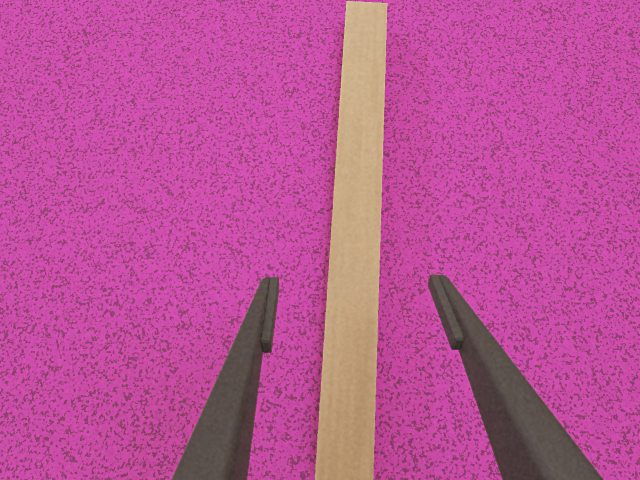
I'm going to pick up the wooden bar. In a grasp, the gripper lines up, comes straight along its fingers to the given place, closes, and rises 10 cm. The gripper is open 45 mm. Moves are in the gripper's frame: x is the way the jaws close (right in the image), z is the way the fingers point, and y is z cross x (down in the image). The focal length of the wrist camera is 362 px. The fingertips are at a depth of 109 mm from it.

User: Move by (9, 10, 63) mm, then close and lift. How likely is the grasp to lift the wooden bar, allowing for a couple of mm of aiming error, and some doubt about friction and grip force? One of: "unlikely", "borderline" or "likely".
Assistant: borderline
